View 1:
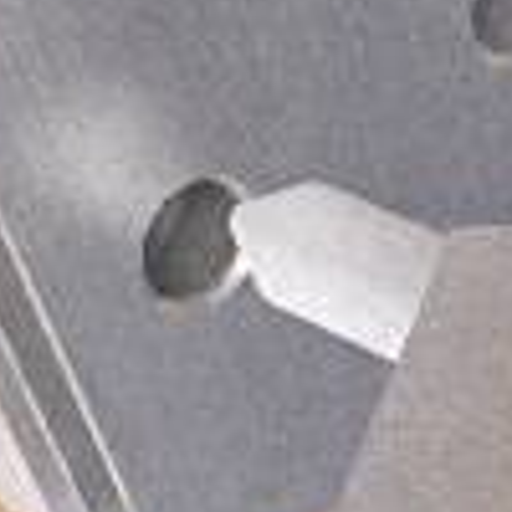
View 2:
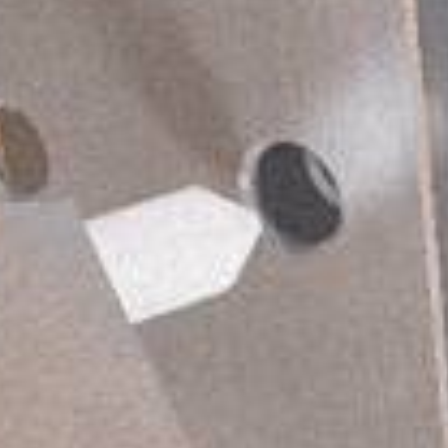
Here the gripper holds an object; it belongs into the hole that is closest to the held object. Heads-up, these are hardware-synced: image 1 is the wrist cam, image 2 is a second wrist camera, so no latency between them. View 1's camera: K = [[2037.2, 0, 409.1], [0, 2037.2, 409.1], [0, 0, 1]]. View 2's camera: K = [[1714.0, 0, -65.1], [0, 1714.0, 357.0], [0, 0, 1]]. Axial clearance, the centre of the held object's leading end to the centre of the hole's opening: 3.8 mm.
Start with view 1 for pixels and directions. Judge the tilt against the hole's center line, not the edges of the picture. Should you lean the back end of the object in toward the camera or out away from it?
toward
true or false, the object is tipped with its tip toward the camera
true
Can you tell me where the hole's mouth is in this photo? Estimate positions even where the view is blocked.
(200, 245)
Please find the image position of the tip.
(240, 217)
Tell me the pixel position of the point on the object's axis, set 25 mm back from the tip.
(416, 296)
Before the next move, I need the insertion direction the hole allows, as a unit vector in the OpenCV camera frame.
[-0.69, -0.39, 0.61]
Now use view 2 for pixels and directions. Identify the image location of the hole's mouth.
(290, 197)
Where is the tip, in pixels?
(250, 224)
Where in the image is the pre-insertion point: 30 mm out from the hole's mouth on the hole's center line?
(139, 287)
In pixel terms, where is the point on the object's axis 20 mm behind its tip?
(136, 263)
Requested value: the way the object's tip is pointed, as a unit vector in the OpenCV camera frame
[0.82, -0.29, 0.49]
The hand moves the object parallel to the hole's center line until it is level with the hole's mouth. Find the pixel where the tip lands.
(268, 213)
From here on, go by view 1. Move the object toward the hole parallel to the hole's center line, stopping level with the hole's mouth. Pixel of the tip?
(219, 206)
